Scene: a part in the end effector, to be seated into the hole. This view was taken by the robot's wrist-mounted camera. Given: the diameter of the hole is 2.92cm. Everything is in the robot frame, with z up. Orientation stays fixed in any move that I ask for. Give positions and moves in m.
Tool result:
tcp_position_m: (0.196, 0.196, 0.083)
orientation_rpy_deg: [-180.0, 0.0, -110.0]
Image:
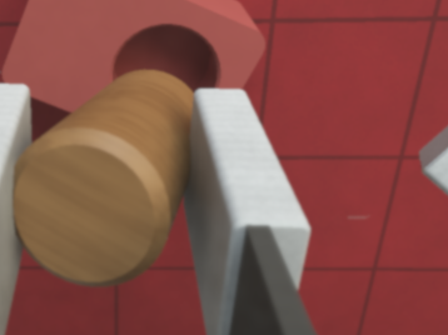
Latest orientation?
[-180.0, 0.0, -110.0]

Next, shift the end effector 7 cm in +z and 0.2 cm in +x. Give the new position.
(0.198, 0.196, 0.153)
